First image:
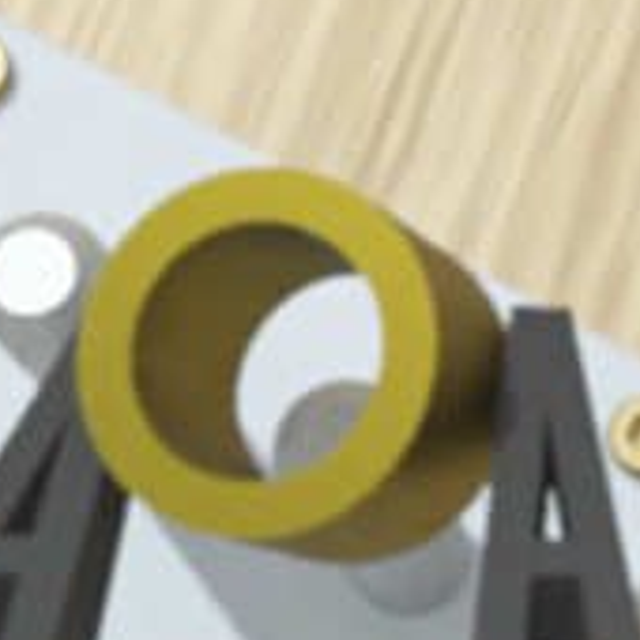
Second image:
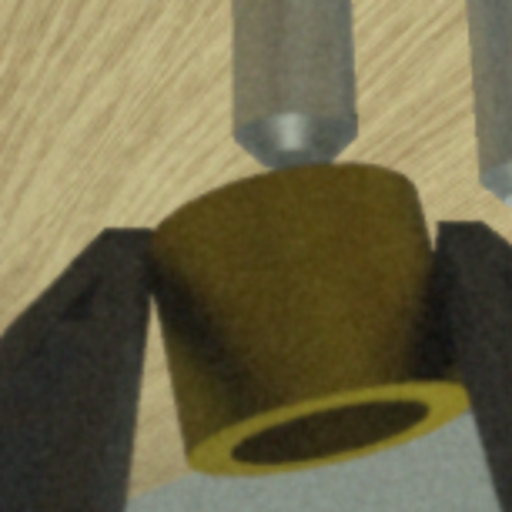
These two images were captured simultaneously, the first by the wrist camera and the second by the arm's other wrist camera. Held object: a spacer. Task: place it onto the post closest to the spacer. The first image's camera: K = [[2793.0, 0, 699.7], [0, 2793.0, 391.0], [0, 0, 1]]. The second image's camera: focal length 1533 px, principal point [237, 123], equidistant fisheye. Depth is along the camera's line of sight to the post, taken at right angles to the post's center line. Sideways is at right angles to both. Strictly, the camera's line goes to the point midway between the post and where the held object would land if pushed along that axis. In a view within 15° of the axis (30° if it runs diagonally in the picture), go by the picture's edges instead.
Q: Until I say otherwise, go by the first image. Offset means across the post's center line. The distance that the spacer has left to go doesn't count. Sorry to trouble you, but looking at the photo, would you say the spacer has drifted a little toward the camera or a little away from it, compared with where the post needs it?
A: away
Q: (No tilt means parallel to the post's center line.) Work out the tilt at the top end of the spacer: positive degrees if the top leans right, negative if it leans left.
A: -12°
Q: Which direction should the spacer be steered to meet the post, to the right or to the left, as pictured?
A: It should be steered to the left.
